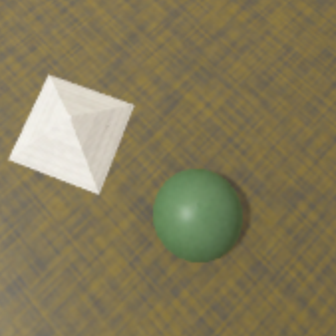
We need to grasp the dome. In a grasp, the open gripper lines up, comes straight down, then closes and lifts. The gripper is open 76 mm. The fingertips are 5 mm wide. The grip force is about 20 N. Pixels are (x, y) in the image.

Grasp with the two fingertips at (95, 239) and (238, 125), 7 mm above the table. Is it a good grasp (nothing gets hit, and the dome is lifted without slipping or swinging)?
No
